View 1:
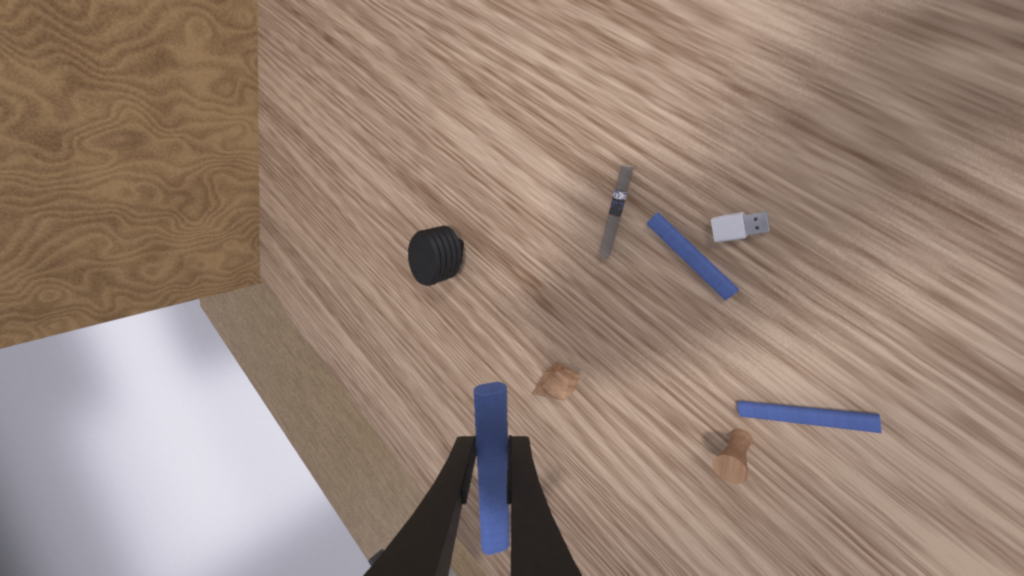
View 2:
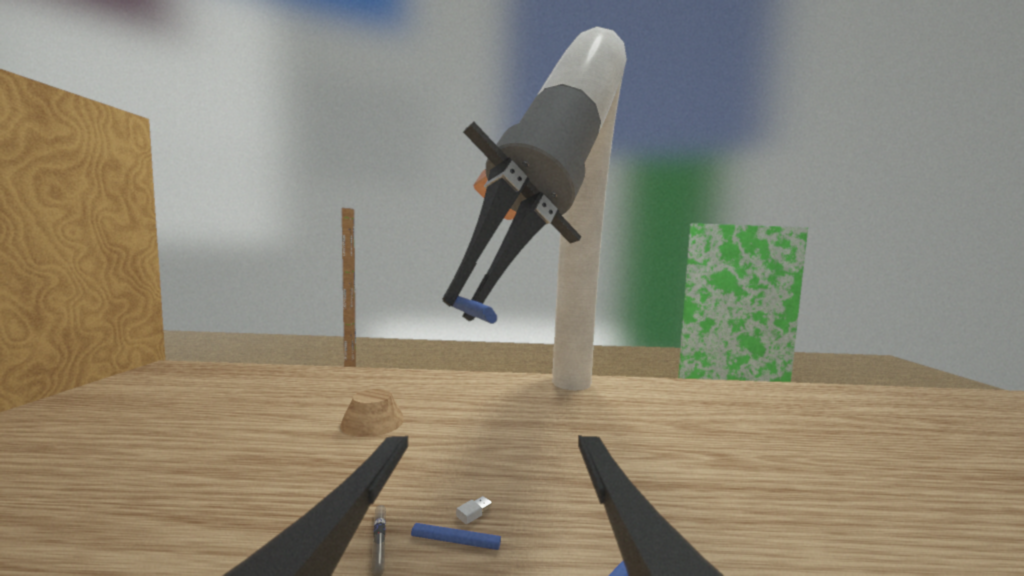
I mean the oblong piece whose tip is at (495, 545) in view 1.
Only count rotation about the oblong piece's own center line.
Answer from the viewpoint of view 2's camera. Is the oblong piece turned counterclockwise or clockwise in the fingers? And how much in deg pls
17 degrees clockwise
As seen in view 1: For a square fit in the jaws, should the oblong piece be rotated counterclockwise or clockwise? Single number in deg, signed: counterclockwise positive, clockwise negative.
-17
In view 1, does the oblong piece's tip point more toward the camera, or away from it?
away
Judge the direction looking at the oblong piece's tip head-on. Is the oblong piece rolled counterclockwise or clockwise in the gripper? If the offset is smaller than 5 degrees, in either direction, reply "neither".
clockwise
